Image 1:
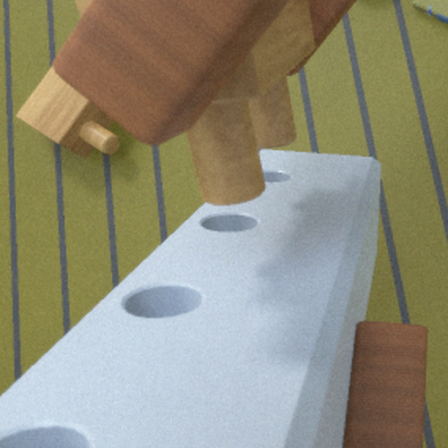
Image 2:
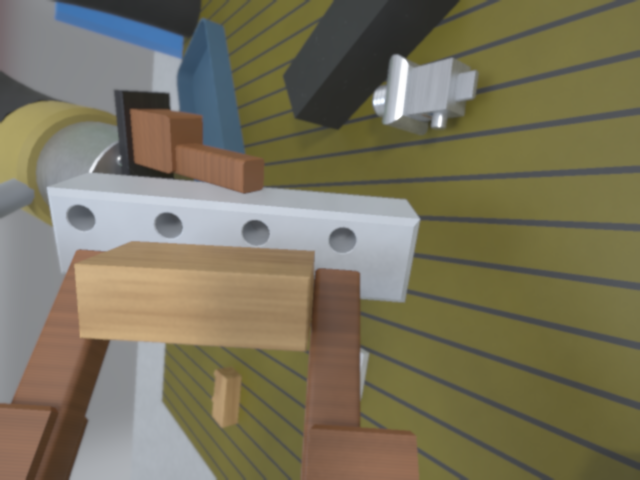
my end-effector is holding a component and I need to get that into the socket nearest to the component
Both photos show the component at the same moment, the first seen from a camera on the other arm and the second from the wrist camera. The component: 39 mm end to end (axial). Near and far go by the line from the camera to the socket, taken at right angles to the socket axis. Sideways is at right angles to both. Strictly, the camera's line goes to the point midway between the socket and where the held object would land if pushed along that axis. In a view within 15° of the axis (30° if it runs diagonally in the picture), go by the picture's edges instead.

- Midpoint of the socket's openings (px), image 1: (252, 196)
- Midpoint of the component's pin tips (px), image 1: (257, 166)
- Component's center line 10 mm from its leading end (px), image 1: (244, 101)
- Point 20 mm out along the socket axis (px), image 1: (248, 89)
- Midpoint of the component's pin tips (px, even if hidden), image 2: (235, 262)
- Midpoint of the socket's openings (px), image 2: (299, 237)
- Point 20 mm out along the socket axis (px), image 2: (294, 261)
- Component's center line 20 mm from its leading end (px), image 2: (217, 281)
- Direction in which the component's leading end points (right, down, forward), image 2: [0.04, -0.19, 0.98]
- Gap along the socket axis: 11.1 mm
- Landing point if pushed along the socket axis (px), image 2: (242, 248)
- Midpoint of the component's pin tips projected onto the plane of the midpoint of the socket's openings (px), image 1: (259, 232)

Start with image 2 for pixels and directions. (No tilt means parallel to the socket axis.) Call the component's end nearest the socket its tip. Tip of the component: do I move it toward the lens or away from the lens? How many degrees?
Toward the lens, 8.7°

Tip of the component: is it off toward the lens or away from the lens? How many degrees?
Away from the lens, 8.7°

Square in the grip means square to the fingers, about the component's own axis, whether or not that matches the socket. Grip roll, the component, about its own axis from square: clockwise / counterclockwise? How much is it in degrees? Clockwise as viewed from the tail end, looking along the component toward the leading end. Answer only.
Counterclockwise, 2.0°

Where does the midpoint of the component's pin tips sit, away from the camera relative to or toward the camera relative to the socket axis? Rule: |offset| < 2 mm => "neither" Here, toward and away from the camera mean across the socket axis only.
Away

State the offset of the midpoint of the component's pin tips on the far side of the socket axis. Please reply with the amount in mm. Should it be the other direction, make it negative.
11.0

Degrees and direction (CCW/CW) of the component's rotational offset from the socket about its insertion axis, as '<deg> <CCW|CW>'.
2.3 CCW
